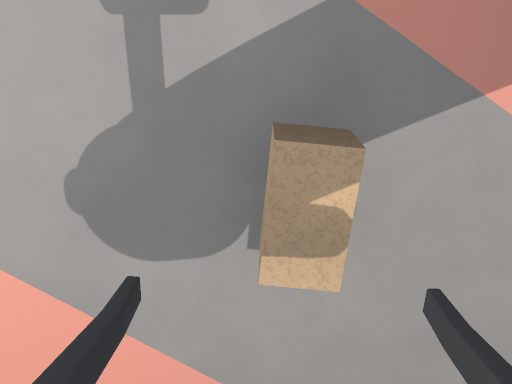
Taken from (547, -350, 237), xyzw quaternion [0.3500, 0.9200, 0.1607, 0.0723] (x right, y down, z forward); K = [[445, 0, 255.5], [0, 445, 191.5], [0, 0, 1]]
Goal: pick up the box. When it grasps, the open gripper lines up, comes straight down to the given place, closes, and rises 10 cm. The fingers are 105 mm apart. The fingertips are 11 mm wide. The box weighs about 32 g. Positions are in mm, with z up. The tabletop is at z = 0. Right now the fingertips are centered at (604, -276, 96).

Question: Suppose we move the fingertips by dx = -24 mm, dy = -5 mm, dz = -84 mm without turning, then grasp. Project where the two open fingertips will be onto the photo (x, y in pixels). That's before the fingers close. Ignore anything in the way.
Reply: (205, 170) and (403, 178)

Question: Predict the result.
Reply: It's held firmly, and lifts cleanly.

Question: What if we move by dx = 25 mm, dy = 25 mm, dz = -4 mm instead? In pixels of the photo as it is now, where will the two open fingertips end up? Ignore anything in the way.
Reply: (145, 357) and (405, 368)
